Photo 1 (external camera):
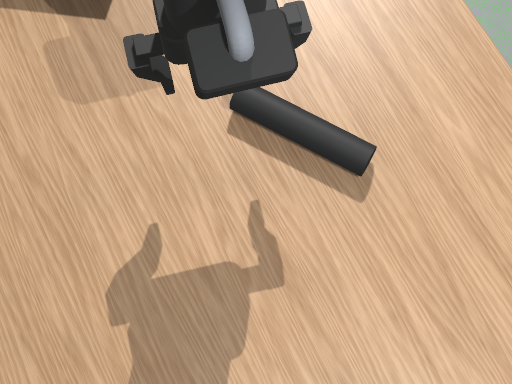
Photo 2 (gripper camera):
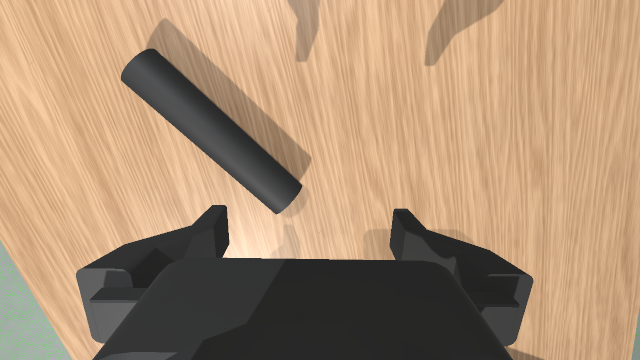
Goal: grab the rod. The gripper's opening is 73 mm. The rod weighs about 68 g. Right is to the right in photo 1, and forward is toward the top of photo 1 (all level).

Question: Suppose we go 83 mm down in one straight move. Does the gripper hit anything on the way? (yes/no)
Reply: yes
